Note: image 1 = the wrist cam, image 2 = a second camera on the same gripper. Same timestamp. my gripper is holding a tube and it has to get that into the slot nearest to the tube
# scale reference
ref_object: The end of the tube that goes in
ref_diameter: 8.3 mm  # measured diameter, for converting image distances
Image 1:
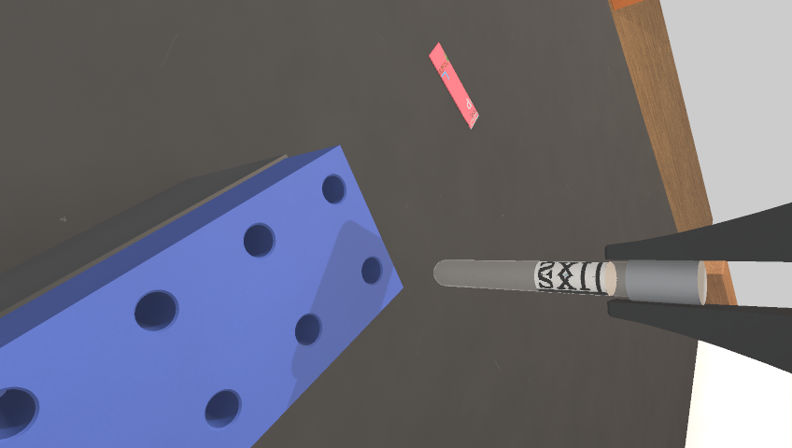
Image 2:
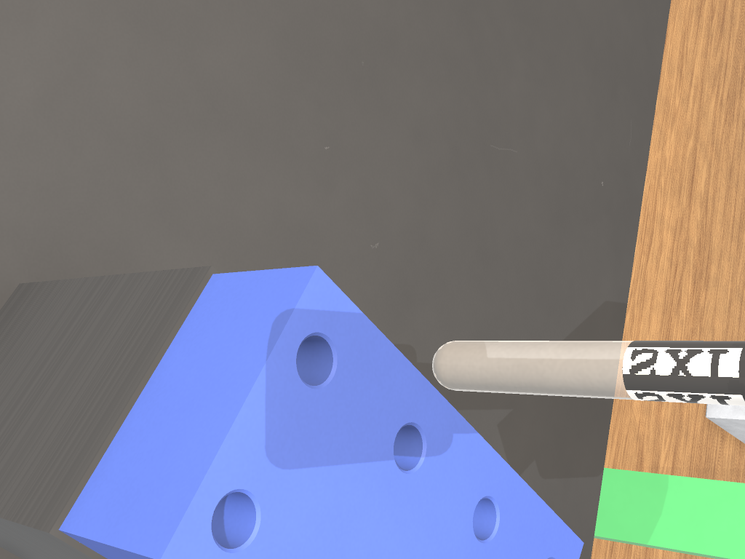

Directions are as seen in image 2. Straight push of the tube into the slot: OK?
Yes. It's lined up and straight, so push it straight in.
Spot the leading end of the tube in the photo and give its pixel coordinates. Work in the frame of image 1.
x=436, y=272
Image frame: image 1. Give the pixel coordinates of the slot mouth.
x=372, y=270
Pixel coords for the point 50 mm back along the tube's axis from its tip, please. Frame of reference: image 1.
x=594, y=278
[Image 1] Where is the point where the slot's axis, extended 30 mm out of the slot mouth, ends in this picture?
x=437, y=273
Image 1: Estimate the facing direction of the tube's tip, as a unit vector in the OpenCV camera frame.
[-0.73, 0.05, 0.68]
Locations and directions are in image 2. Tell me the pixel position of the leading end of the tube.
x=438, y=365
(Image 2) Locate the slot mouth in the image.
x=317, y=360
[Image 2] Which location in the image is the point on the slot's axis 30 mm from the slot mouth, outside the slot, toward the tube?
x=438, y=363
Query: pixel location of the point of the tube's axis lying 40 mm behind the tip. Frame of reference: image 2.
x=663, y=371
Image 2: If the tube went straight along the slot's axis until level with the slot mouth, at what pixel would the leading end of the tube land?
x=316, y=361
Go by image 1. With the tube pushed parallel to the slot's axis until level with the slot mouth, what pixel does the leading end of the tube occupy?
x=372, y=270
